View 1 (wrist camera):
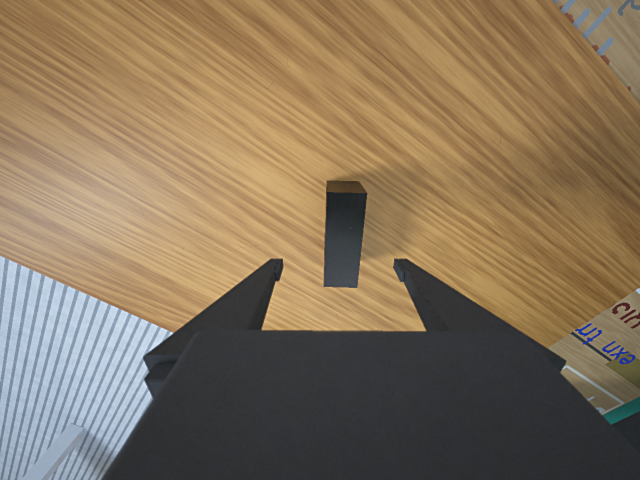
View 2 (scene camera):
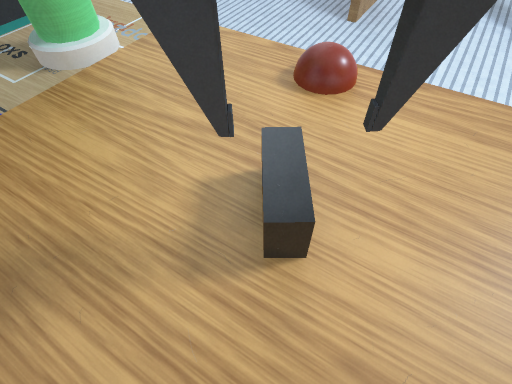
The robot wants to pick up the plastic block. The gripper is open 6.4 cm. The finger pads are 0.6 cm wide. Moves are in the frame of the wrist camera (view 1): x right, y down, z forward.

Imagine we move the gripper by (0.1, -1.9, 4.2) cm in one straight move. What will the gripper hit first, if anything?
Nothing

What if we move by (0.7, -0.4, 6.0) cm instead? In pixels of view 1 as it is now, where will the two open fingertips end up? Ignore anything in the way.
(303, 250) and (379, 250)
